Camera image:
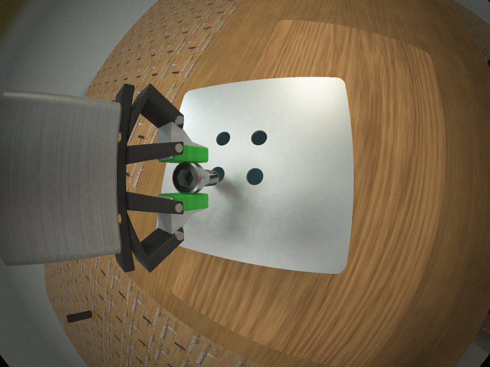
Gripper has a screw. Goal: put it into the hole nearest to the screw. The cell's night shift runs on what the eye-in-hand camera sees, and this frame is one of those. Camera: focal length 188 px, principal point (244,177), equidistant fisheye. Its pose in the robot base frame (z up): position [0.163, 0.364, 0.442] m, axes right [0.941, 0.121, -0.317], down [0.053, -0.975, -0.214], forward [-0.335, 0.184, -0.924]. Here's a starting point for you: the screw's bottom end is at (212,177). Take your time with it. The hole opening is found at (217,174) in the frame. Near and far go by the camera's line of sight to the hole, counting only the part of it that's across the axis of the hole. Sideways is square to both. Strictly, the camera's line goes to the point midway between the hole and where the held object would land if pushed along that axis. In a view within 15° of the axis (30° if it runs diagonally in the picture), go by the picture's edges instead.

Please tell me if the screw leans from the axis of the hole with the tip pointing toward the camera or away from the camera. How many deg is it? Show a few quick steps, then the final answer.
Tip at (212,177)
30 mm back along its center line: (195,177)
If it were straight, that would be at (190,167)
The difference has a component of 8.4 px toward the camera
At about 1.26 px/mm, that's 8.4 / 1.26 = 6.7 mm
Its tail end leans asin(6.7 / 30) = 13° that way, so its tip points away from the camera
Final answer: away, 13°
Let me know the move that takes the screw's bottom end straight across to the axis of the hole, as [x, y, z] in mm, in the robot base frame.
[0.6, 4.2, 0.0]
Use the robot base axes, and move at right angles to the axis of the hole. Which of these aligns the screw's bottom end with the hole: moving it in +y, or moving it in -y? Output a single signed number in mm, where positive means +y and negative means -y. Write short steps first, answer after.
Move down in the image ≈ -4.2 mm, along [-0.34, -0.94, 0.00]
Move away from the camera ≈ 0.9 mm, along [-0.94, 0.34, 0.00]
y: -4.2 × -0.94 + 0.9 × 0.34 = 4.3 mm
Final answer: 4.3
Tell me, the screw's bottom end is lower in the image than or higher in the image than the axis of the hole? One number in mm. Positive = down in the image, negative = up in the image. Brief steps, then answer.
Tip at (212,177), hole at (217,174)
Gap along the axis ≈ 6.0 mm
Pushed straight in, it lands at (215,179)
Its miss has a component of 5.2 px down in the image
Scale that way ≈ 1.25 px/mm
Offset = 5.2 / 1.25 = 4.2 mm
Final answer: 4.2
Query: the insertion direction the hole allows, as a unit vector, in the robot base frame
[0.00, 0.00, -1.00]
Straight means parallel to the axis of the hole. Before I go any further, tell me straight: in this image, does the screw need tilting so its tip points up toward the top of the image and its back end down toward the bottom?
No
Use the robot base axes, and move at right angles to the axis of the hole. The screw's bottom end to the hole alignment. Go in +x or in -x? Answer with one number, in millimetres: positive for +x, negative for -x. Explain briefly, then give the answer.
Move down in the image ≈ -4.2 mm, along [-0.34, -0.94, 0.00]
Move away from the camera ≈ 0.9 mm, along [-0.94, 0.34, 0.00]
x: -4.2 × -0.34 + 0.9 × -0.94 = 0.6 mm
Final answer: 0.6
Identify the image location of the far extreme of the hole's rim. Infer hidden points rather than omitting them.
(211,171)
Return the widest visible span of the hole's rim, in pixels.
16 px
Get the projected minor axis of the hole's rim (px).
14 px
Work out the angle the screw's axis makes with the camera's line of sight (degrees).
20°
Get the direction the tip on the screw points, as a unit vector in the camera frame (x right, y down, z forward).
[0.18, 0.00, 0.98]
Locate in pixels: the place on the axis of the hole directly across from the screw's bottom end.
(213,172)
